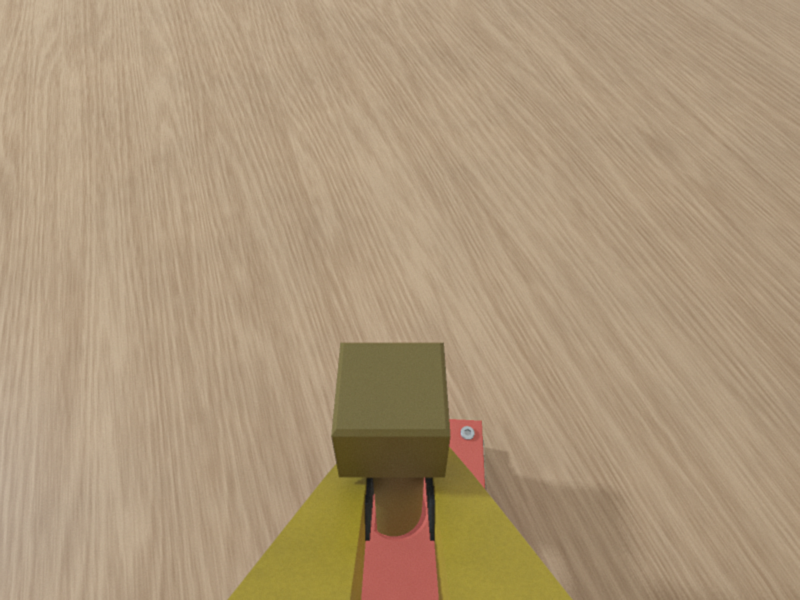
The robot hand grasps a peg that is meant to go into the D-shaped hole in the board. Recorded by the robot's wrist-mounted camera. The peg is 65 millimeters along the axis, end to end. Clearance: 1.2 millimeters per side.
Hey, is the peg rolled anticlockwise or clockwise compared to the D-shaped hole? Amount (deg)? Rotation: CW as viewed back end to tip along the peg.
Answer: anticlockwise, 3°
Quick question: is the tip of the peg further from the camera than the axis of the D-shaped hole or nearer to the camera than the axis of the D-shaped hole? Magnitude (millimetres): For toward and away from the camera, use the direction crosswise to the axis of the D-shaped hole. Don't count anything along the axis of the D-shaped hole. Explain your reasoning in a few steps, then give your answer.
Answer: Tip at [394, 507], D-shaped hole at [397, 506]
Gap along the axis ≈ 12.4 mm
Pushed straight in, it lands at [393, 519]
Its miss has a component of 13.0 px nearer to the camera
Scale that way ≈ 3.24 px/mm
Offset = 13.0 / 3.24 = 4.0 mm
So: nearer, 4.0 mm
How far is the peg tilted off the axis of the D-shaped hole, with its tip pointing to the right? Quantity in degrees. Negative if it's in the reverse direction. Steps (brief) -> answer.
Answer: Tip at [394, 507]
50 mm back along its center line: [392, 420]
If it were straight, that would be at [398, 442]
The difference has a component of 7.8 px to the left
At about 4.39 px/mm, that's 7.8 / 4.39 = 1.8 mm
Its back end leans asin(1.8 / 50) = 2° that way, so its tip points to the right
So: 2
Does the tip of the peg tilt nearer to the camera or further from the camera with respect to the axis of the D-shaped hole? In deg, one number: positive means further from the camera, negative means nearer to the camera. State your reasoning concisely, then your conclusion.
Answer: Tip at [394, 507]
50 mm back along its center line: [392, 420]
If it were straight, that would be at [398, 442]
The difference has a component of 21.7 px further from the camera
At about 4.15 px/mm, that's 21.7 / 4.15 = 5.2 mm
Its back end leans asin(5.2 / 50) = 6° that way, so its tip points nearer to the camera
So: -6
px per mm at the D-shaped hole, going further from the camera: 3.2
